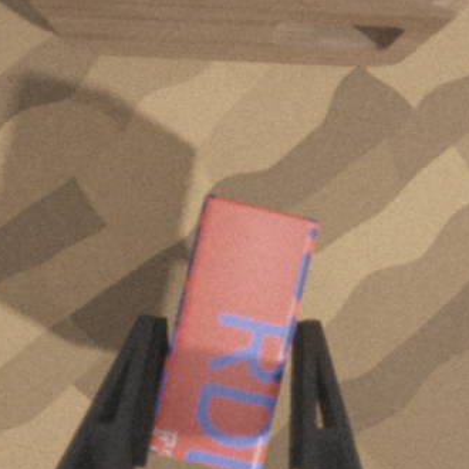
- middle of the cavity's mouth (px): [335, 37]
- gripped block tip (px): [264, 207]
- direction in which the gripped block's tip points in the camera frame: [0.23, -0.97, -0.03]
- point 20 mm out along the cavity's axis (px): [332, 174]
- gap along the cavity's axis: 25.1 mm
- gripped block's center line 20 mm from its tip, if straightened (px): [260, 341]
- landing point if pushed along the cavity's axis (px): [268, 37]
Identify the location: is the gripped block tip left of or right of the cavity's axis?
left
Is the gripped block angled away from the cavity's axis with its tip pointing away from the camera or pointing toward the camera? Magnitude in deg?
0°
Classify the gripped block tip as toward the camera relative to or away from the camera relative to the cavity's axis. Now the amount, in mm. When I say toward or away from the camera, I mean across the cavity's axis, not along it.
1.5 mm away
